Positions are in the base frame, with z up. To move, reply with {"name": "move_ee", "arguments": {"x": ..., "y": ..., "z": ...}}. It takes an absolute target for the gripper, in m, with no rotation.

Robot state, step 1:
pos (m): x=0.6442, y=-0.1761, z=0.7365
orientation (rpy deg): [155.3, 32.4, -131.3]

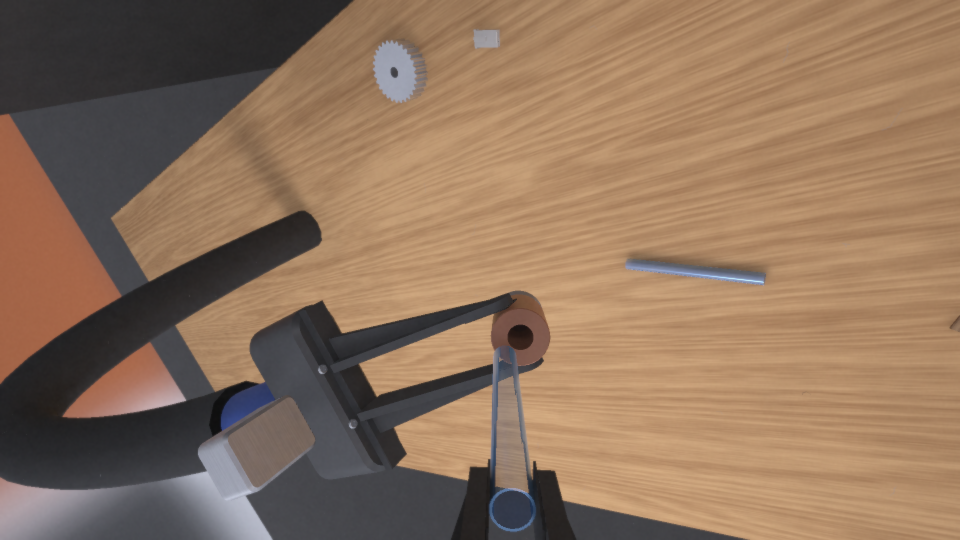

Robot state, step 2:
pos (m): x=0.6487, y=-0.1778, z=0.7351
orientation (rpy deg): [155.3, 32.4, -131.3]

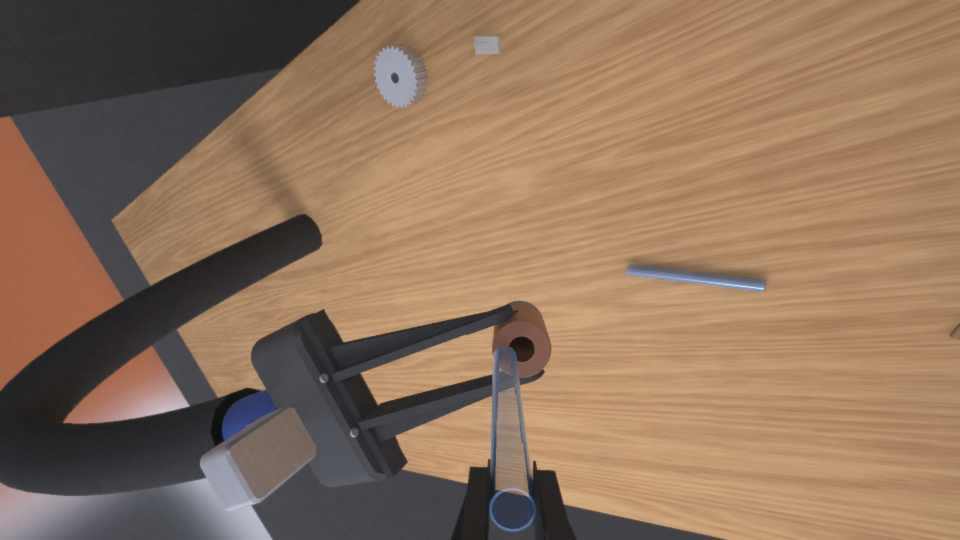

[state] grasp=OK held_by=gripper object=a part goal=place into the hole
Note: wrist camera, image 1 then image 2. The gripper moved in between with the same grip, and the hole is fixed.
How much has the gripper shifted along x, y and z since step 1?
x=0.0045, y=-0.0017, z=-0.0014
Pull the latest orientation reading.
[155.3, 32.4, -131.3]
